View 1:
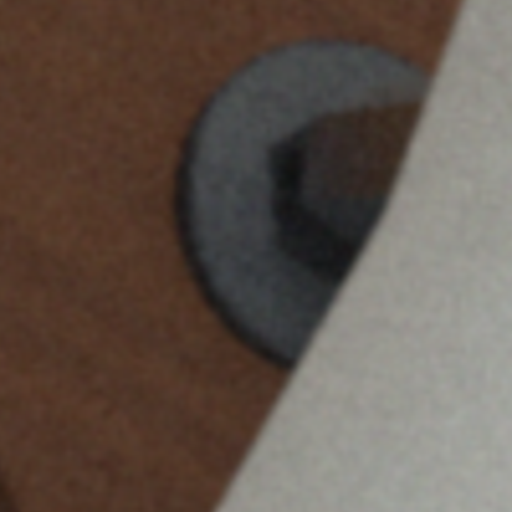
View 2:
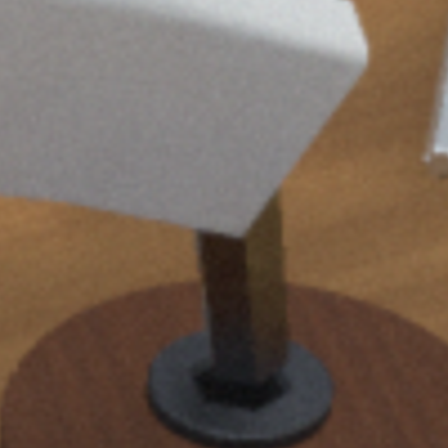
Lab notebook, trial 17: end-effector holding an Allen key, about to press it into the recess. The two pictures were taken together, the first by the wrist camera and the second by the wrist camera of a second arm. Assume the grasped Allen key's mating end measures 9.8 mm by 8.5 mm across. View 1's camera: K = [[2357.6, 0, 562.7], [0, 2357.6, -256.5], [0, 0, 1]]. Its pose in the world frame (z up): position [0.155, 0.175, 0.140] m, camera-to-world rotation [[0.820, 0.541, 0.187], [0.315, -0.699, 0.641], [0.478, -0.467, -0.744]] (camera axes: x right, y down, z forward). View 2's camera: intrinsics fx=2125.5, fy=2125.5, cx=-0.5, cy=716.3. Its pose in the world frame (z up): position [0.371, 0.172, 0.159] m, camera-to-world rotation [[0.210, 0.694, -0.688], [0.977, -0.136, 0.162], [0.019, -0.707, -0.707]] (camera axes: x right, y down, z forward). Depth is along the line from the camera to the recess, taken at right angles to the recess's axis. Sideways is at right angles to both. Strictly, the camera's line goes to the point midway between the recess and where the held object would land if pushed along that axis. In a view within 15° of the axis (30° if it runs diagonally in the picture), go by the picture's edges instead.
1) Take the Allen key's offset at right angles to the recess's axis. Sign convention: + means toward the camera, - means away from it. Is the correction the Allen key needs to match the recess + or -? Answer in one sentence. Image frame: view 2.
The correction is +.
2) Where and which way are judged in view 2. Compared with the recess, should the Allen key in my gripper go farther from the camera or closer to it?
It should go closer to the camera.
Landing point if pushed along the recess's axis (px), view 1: (348, 181)
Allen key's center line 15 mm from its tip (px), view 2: (240, 263)
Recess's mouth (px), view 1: (354, 200)
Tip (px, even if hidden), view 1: (365, 168)
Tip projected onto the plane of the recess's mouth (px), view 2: (245, 374)
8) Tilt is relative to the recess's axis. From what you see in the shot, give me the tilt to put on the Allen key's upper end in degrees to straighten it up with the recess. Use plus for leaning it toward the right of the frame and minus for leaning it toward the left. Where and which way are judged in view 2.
8°
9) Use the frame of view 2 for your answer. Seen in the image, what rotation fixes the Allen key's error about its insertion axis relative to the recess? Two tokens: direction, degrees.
anticlockwise 5
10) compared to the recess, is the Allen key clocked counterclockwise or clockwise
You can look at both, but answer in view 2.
clockwise
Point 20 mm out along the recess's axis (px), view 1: (508, 79)
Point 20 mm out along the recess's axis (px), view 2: (259, 224)
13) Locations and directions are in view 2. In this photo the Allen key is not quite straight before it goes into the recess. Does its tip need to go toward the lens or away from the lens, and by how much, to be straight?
Toward the lens, 15°
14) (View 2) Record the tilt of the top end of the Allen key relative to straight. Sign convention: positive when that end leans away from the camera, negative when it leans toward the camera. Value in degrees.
-15°
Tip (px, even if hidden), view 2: (248, 356)
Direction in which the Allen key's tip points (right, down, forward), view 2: [0.15, 0.52, 0.84]
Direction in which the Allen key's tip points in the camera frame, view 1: [-0.55, 0.19, 0.82]
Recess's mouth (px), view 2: (240, 379)
